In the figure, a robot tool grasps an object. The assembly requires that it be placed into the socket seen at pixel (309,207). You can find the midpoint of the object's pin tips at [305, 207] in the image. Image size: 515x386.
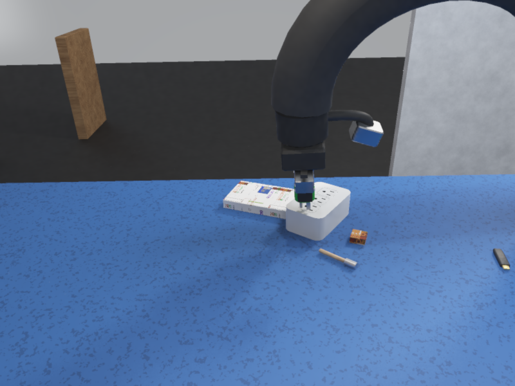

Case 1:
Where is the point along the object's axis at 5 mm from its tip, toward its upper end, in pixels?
[304, 204]
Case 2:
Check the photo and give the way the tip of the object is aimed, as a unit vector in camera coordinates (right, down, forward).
[0.10, 0.82, 0.56]
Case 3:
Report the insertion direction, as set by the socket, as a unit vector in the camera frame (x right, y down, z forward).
[0.02, 0.88, 0.48]
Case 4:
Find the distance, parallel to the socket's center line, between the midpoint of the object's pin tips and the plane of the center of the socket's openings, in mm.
4.5 mm
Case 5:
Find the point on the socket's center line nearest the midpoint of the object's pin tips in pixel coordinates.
[309, 204]
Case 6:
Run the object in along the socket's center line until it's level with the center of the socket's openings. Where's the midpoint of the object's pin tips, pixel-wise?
[304, 209]
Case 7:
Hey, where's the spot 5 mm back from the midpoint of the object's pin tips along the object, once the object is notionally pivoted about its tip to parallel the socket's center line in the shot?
[305, 204]
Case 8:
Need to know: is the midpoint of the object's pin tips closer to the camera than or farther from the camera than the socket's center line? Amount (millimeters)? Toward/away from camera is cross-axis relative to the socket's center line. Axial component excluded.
Unclear from this view: probably between 14.0 mm closer and 1.0 mm closer. I'd look again from closer, or from another side.
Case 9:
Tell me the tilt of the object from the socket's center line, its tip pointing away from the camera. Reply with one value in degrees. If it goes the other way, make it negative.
6.5
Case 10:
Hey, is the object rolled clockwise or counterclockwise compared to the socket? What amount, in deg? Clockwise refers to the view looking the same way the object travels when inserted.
Unclear from this view: probably between 2.0° clockwise and 41.0° counterclockwise. I'd look again from closer, or from another side.
